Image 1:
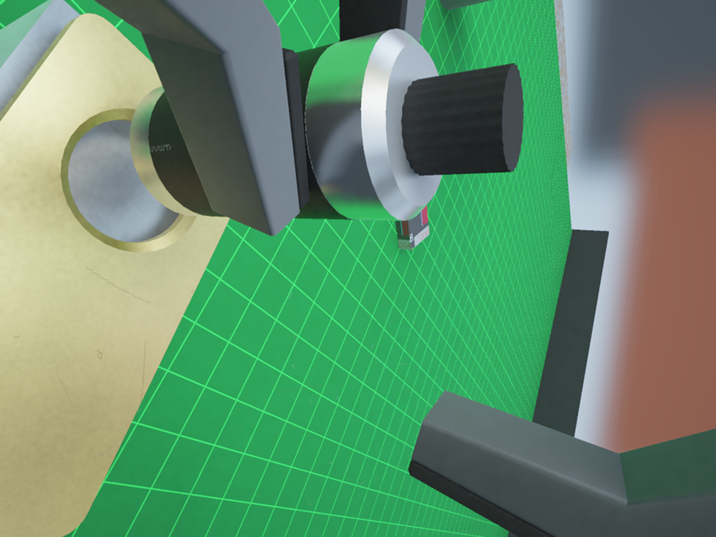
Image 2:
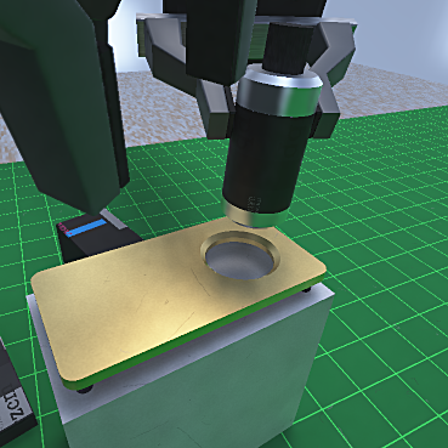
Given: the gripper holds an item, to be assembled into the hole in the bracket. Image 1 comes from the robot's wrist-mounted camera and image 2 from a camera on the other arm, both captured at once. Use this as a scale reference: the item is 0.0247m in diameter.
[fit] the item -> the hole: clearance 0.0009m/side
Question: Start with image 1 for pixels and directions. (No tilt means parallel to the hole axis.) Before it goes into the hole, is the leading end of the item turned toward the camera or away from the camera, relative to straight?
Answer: toward
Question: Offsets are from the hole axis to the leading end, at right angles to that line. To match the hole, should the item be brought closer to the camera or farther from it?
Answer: Closer
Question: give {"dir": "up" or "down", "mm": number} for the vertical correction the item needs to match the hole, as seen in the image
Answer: {"dir": "down", "mm": 6}
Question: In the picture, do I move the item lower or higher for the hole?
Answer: Move it lower in the picture.
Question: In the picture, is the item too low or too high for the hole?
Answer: It's too high in the picture.
